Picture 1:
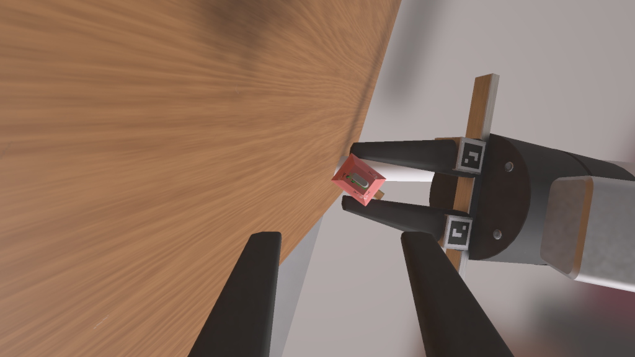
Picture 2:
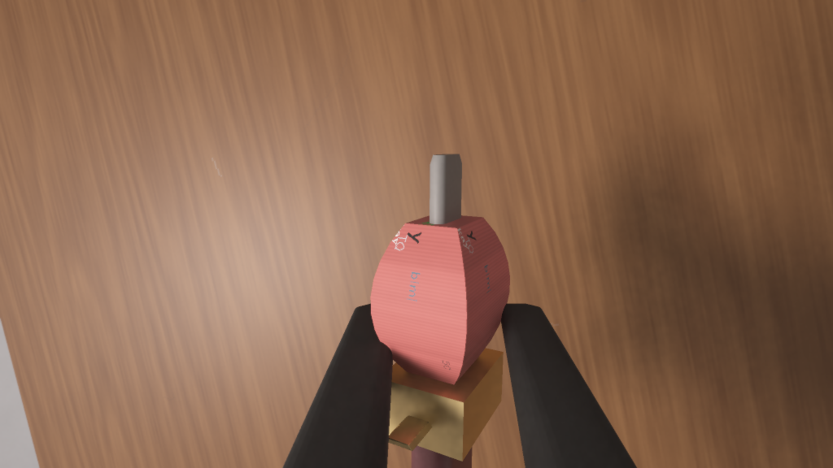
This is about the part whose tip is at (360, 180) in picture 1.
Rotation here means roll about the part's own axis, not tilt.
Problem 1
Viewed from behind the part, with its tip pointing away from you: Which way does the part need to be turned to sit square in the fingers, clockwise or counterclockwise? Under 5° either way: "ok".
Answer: clockwise

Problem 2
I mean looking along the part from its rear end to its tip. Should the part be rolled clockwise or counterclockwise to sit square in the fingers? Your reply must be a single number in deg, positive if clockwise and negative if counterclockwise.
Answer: +28
